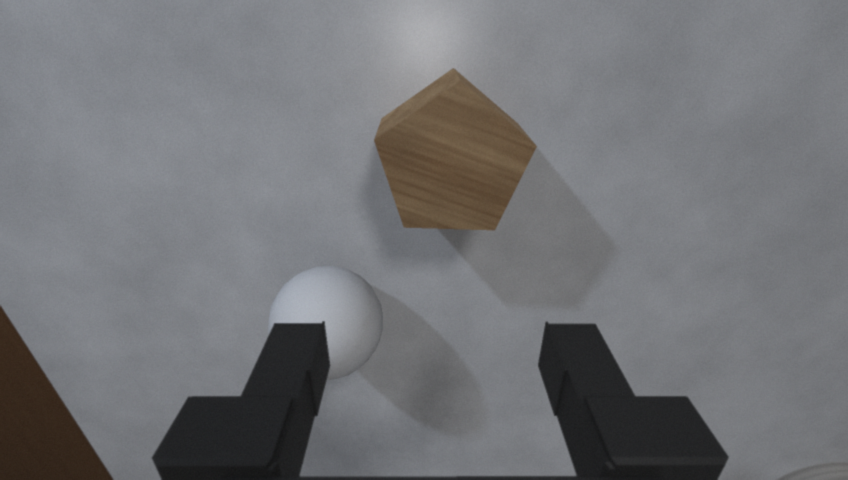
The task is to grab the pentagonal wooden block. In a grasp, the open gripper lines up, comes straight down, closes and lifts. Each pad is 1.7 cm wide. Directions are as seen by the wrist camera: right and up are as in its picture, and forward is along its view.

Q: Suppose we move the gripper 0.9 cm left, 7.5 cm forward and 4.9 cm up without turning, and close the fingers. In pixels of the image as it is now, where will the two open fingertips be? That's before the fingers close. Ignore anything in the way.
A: (343, 201) and (478, 201)

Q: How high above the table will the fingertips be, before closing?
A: 1.0 cm

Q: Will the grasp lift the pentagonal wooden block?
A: No

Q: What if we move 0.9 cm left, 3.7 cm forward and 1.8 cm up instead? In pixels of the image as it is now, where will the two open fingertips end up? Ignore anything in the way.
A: (325, 274) and (491, 274)

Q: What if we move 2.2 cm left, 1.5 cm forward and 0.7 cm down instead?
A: (271, 355) and (462, 355)

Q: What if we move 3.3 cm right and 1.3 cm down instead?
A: (438, 387) and (651, 387)

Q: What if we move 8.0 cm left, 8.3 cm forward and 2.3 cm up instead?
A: (201, 256) and (331, 256)
